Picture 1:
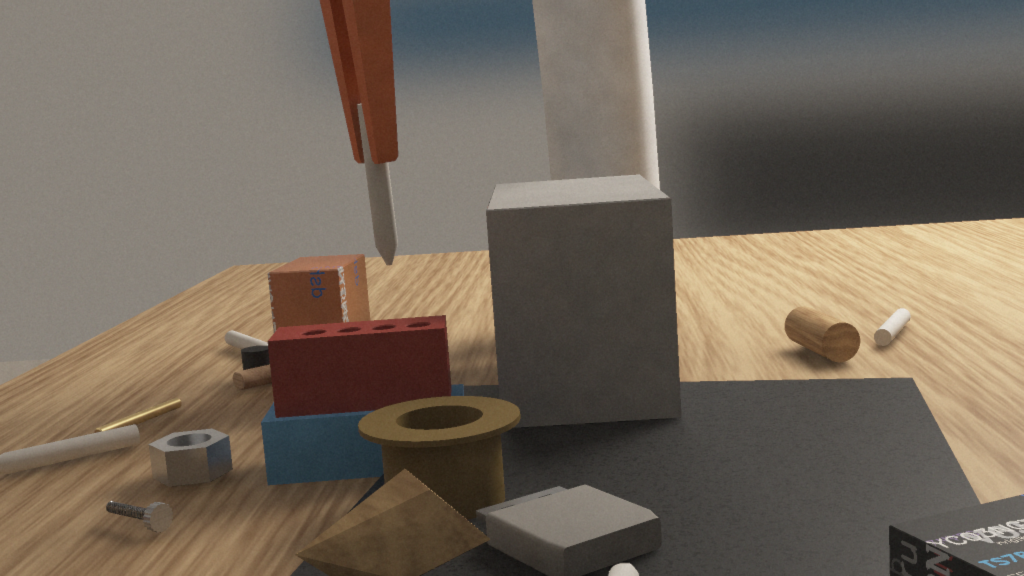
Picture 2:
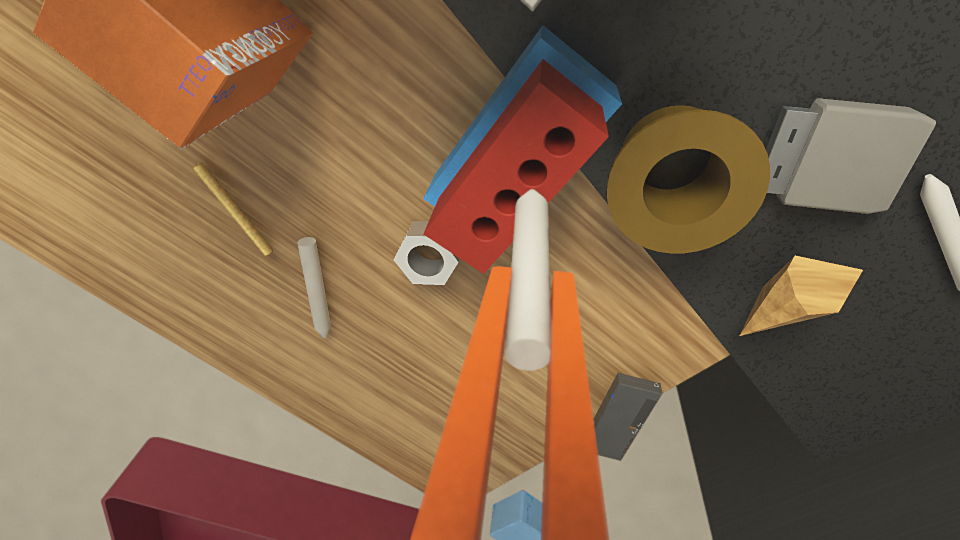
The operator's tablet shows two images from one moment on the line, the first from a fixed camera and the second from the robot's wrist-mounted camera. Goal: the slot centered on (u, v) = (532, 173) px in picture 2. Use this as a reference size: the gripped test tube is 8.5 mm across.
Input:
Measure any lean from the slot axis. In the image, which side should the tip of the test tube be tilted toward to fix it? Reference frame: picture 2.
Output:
Right
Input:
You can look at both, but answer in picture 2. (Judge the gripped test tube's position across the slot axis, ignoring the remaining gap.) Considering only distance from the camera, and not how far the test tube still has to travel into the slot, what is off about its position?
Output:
It is too close to the camera
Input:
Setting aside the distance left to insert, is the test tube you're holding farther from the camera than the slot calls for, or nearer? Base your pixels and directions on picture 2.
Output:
Nearer
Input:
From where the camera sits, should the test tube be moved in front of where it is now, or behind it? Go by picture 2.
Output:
behind
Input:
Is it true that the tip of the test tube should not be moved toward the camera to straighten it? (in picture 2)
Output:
Yes
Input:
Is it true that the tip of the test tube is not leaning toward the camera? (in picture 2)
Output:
No
